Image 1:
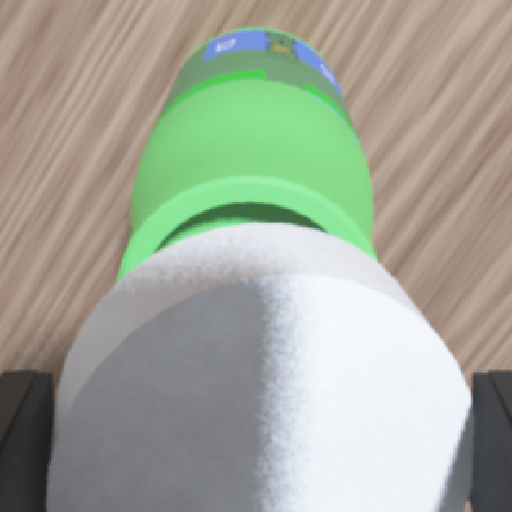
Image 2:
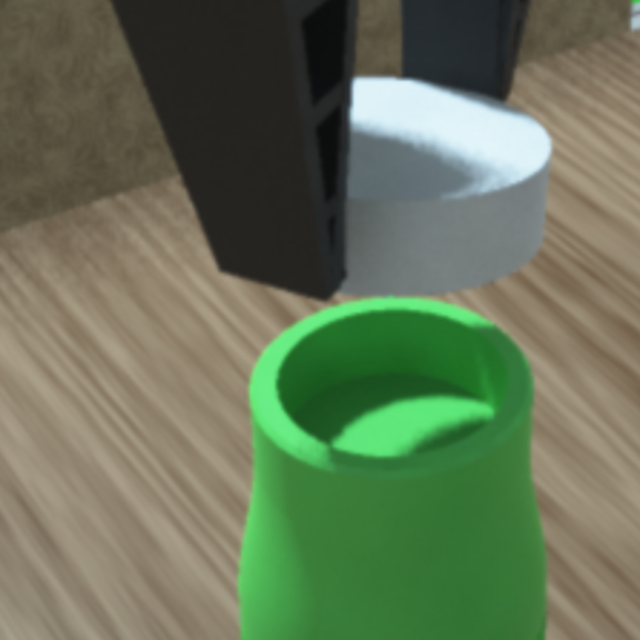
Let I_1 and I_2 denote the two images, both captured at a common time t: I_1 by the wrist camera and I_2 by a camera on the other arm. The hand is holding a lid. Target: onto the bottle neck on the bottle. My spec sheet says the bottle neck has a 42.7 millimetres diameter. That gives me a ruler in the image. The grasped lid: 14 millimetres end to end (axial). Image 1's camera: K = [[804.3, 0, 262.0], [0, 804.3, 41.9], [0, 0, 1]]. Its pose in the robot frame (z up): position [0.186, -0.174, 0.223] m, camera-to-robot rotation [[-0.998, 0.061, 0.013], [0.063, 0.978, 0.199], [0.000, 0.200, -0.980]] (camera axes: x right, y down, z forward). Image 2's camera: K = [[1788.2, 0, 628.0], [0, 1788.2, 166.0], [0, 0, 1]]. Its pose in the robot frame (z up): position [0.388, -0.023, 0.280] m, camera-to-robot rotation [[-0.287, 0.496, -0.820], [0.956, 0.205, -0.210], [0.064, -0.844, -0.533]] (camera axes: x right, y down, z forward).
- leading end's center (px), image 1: (250, 401)
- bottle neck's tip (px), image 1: (249, 305)
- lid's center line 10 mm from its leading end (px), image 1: (265, 454)
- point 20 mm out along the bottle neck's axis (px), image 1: (247, 383)
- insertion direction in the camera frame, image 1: [0.00, -0.20, 0.98]
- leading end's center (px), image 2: (379, 225)
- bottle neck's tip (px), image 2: (393, 378)
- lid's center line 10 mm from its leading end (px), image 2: (382, 161)
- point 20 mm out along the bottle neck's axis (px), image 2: (392, 271)
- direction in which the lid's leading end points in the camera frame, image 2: [-0.10, 0.92, 0.37]
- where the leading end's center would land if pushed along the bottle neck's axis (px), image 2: (381, 372)
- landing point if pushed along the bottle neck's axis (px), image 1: (252, 292)
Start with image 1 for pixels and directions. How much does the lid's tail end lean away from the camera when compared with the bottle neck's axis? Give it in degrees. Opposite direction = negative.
-2
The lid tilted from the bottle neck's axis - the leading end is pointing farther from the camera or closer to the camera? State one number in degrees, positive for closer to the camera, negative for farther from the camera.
-2
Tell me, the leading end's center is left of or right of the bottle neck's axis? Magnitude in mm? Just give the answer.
right, 0.5 mm
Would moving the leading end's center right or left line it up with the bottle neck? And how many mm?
left, 0.5 mm
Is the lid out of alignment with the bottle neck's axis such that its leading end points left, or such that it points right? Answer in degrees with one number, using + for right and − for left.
-10
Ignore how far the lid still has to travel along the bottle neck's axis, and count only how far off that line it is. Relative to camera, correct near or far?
Far
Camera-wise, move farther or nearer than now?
Farther
